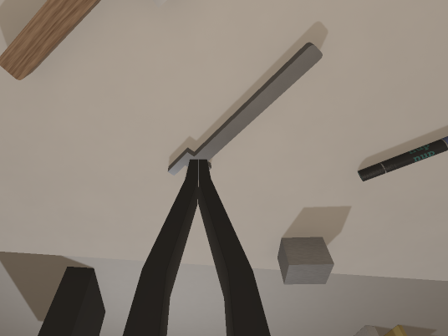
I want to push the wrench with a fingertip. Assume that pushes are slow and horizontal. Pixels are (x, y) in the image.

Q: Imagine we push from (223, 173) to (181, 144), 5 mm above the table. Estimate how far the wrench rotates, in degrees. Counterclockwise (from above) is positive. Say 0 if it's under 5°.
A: -25
